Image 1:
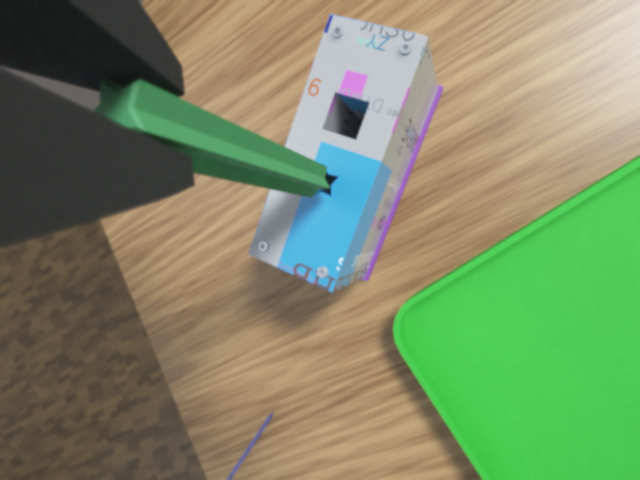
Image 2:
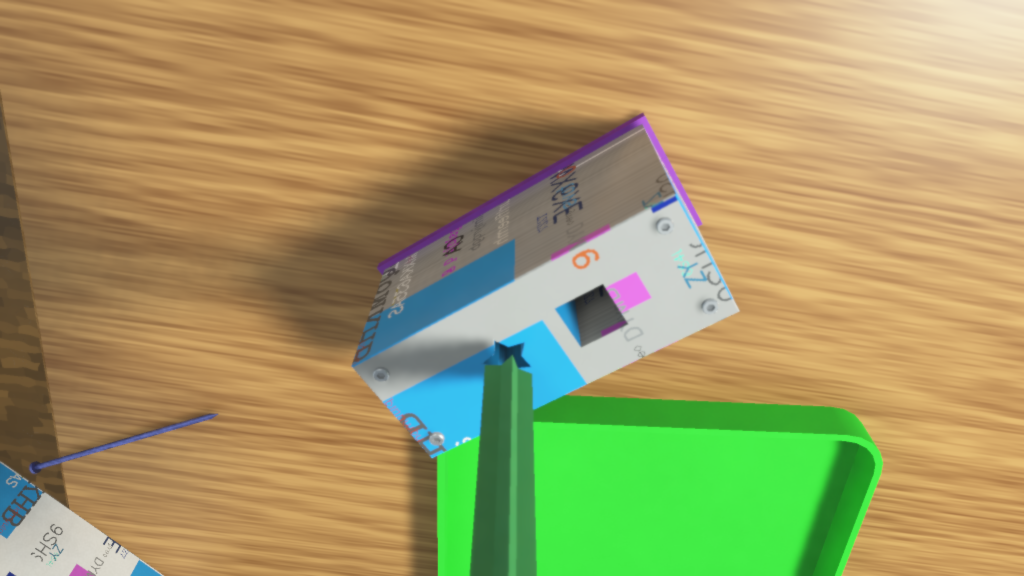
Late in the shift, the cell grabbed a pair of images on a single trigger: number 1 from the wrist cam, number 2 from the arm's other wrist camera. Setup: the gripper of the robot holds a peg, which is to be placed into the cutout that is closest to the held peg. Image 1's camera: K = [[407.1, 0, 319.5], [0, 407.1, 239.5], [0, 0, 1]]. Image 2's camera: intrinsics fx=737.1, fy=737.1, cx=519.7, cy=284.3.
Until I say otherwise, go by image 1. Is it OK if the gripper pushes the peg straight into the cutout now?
Not yet. Twist the peg 28 degrees clockwise, as seen from its back end. Then guide it straight in.
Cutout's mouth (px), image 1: [321, 182]
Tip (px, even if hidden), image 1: [315, 180]
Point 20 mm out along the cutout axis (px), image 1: [300, 174]
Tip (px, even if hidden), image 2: [507, 374]
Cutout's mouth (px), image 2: [507, 358]
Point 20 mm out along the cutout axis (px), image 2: [506, 409]
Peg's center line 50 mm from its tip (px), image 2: [502, 536]
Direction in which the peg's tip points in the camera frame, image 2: [0.00, -0.49, 0.87]
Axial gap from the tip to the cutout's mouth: 6 mm
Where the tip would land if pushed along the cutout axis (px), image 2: [507, 358]
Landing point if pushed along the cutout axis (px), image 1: [321, 182]
